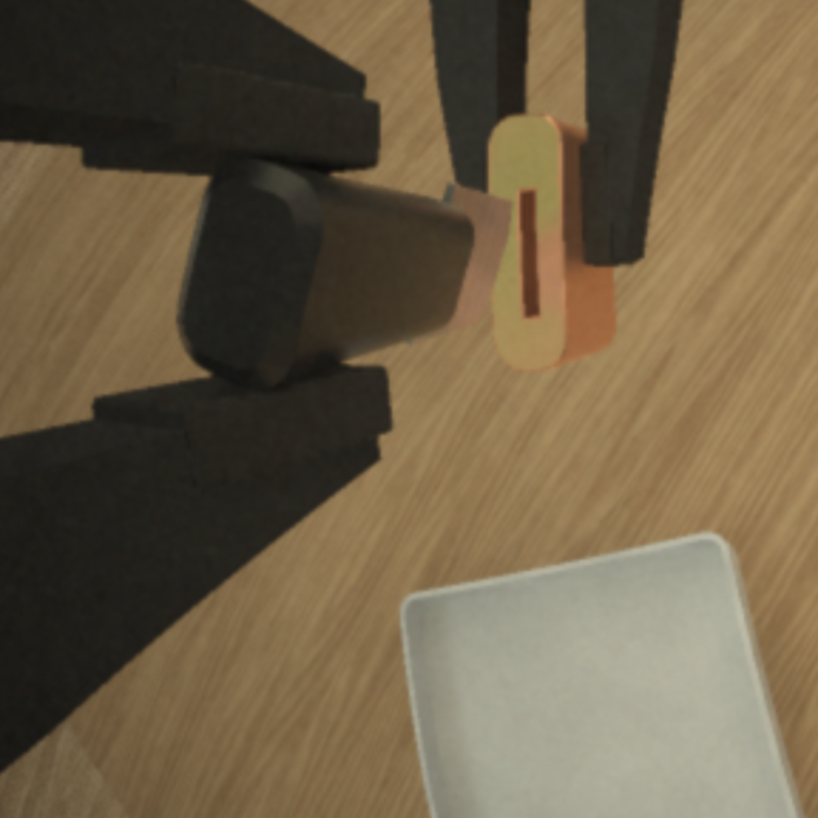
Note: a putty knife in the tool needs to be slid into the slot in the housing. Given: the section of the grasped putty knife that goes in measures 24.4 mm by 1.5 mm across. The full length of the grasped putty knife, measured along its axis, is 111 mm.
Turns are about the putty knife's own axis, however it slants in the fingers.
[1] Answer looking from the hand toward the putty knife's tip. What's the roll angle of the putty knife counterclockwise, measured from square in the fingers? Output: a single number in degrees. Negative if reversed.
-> -20
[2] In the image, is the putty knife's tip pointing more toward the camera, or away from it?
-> Away
